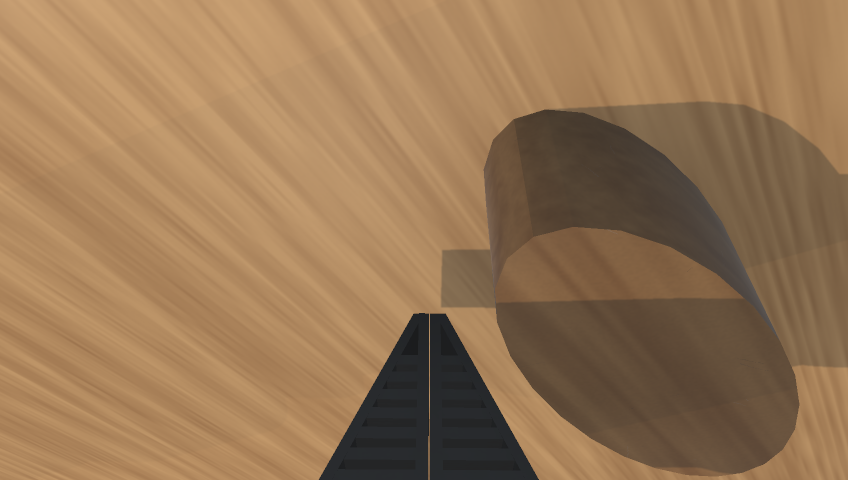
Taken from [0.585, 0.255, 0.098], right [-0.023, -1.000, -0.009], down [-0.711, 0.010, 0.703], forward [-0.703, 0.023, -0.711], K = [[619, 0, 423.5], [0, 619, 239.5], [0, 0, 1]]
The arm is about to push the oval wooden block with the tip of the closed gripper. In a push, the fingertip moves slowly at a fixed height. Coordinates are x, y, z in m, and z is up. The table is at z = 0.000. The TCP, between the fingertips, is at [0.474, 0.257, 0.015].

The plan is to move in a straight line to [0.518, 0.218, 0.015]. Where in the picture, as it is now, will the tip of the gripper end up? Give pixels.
[661, 176]

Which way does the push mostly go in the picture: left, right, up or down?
right

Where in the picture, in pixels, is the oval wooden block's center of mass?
[642, 317]

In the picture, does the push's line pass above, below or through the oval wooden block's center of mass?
Above it

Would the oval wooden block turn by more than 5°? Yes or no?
Yes
